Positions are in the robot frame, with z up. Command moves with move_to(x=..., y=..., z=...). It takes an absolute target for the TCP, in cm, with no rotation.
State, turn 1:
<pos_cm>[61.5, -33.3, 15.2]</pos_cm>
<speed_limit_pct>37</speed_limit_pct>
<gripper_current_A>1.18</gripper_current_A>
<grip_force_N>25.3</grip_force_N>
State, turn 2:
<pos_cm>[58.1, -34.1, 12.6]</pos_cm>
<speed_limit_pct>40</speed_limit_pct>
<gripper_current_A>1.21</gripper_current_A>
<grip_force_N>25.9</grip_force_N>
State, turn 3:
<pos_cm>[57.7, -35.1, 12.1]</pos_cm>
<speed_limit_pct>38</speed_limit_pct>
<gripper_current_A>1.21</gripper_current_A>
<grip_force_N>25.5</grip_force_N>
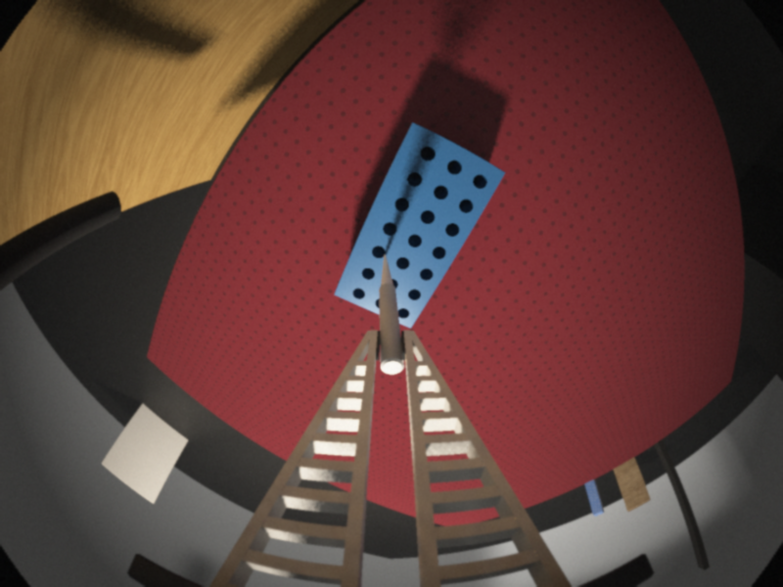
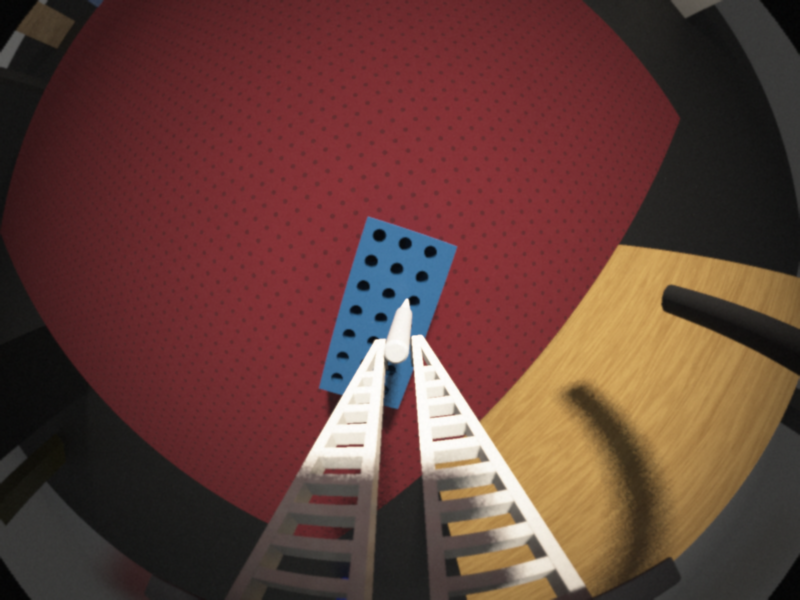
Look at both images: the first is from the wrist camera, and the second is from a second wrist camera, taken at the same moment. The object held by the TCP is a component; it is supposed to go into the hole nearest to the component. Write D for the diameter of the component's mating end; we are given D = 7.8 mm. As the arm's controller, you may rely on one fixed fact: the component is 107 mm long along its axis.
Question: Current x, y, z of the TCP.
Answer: [57.7, -35.1, 12.1]
